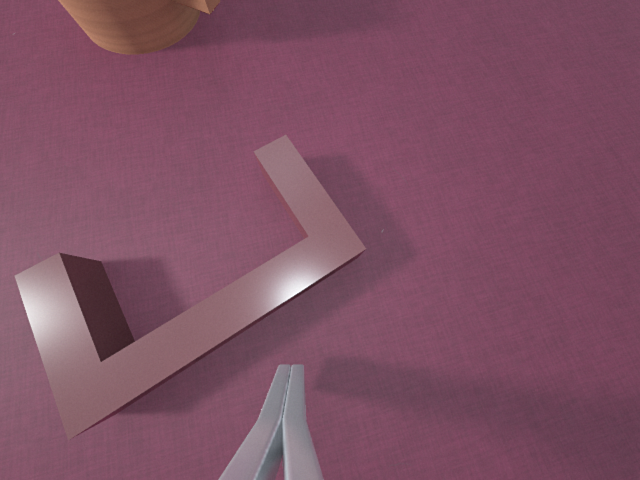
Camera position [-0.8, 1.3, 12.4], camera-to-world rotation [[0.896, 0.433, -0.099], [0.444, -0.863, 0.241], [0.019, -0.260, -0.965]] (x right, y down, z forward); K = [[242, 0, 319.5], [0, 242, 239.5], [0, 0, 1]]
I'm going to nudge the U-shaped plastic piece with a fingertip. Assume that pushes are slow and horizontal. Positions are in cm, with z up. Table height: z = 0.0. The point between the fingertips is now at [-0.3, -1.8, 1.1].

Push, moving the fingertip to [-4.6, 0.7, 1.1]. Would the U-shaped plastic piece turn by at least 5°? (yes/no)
yes

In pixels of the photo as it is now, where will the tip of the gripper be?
[235, 281]
